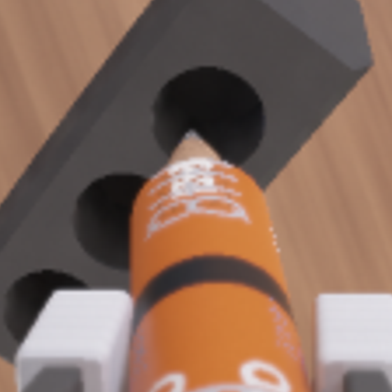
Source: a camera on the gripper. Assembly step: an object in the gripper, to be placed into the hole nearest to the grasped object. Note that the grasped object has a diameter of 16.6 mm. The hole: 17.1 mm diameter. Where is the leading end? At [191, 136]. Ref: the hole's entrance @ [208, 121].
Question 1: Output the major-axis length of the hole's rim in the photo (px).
114
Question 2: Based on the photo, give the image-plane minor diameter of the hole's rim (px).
106
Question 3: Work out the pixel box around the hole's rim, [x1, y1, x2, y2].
[151, 66, 265, 173]
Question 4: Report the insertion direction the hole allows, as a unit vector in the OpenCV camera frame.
[0.00, -0.46, 0.89]
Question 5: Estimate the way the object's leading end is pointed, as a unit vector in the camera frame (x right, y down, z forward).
[-0.12, -0.45, 0.88]
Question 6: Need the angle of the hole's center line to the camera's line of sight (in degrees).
21
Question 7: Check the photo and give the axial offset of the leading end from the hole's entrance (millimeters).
6.2
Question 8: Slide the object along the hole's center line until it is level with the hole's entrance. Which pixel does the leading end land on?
[194, 121]
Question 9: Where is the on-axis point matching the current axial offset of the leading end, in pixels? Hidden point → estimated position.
[205, 136]
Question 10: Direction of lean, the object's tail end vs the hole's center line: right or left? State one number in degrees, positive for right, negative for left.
7
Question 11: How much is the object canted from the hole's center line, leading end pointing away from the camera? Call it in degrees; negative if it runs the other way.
2
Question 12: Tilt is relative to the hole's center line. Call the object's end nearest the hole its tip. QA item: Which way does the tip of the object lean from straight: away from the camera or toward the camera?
The tip leans 2° away from the camera.
